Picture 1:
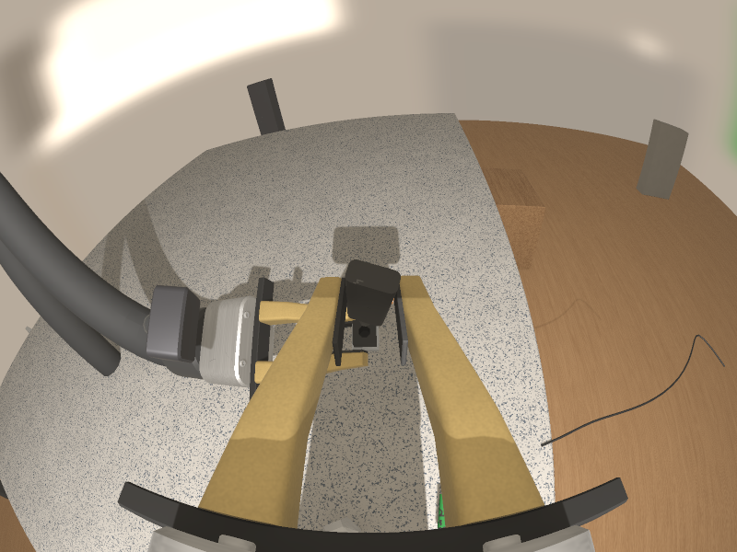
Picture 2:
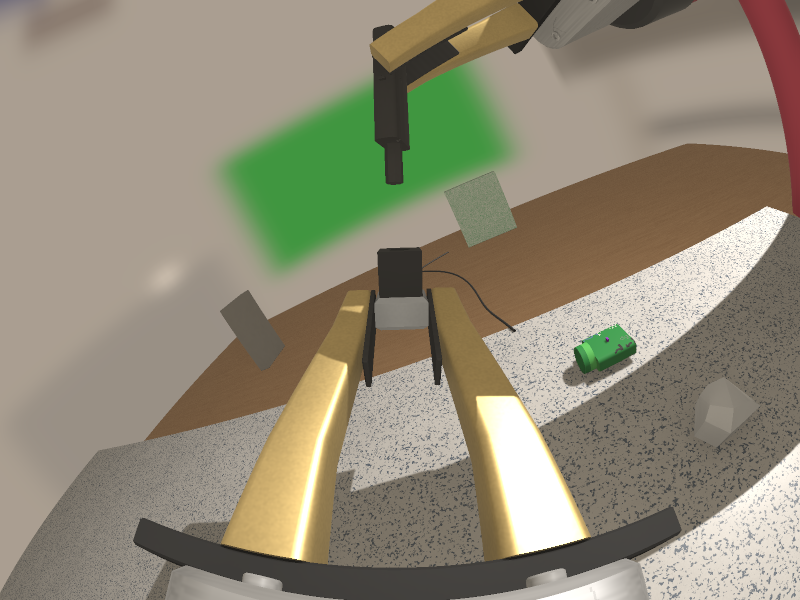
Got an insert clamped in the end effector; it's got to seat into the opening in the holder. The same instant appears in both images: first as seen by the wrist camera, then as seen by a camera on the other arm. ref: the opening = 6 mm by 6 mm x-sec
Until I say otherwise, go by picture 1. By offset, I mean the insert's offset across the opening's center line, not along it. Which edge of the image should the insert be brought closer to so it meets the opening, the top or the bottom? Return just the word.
bottom
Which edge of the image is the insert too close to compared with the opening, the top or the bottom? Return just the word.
top
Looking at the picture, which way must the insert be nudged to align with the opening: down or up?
Down
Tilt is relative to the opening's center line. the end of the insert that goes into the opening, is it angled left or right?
left
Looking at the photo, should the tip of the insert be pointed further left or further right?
It should be pointed further right.
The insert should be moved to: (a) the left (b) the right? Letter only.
a
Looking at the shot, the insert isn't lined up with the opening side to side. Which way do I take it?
Left
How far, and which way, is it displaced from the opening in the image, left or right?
1.2 mm right
